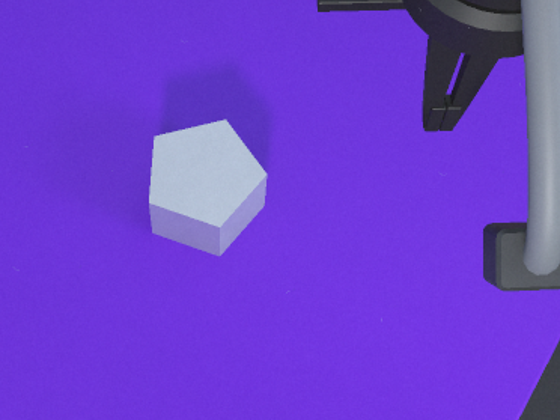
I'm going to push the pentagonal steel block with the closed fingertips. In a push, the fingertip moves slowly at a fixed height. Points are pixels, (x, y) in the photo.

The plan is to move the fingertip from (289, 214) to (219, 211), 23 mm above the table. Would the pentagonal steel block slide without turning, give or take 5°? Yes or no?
No
